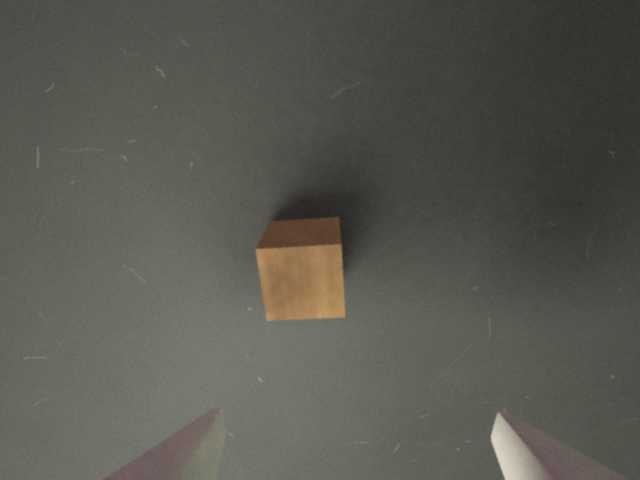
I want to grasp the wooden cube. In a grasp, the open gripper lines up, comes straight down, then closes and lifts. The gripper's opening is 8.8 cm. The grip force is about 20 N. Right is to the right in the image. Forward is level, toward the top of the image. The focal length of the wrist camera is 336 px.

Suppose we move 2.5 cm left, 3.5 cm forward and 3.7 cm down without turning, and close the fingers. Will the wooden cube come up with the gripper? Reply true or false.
true

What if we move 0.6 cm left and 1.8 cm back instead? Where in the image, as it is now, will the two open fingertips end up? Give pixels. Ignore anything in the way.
(212, 457) and (466, 462)

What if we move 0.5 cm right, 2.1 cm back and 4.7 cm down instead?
(266, 366) and (450, 368)

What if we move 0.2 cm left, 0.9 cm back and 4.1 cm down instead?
(248, 355) and (443, 357)

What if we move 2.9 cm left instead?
(138, 418) and (404, 423)

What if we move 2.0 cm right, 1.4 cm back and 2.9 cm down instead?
(294, 386) and (504, 389)

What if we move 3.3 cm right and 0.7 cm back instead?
(323, 437) and (590, 442)
